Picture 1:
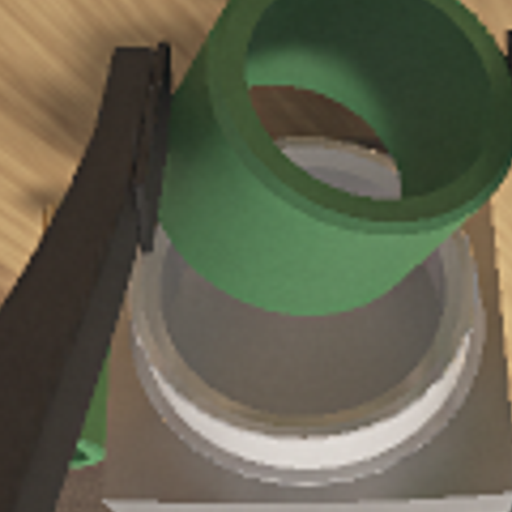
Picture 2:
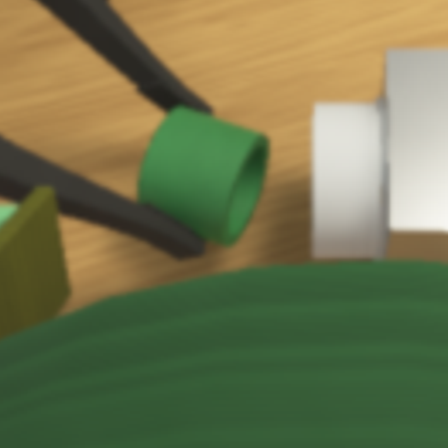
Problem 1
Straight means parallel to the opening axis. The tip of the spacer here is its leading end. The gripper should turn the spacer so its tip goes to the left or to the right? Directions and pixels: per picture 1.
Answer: So the tip goes to the right.
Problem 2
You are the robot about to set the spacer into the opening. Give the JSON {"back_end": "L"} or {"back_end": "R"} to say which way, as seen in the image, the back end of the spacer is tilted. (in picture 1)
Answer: {"back_end": "R"}
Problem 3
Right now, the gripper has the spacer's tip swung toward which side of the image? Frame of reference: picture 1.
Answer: Left
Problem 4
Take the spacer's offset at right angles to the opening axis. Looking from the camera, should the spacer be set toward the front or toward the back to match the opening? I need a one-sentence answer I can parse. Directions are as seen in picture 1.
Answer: It should be set toward the front.
